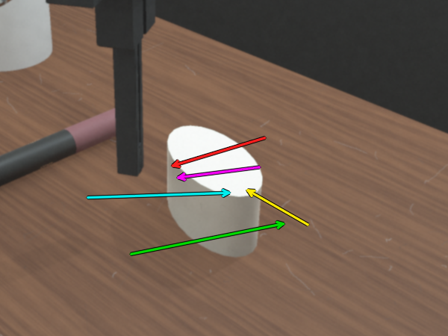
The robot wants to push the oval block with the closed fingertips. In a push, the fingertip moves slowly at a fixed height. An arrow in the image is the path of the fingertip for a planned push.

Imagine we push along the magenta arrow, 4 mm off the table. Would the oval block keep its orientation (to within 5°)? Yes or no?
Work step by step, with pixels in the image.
The push goes from (259, 167) to (178, 177).
In the image, it goes mostly left.
The center of mass is at (212, 188). Projected to the push's height, it's at (211, 210).
The push's line passes above the center of mass.
Pushing left, above the center of mass, turns it counterclockwise.
Answer: No
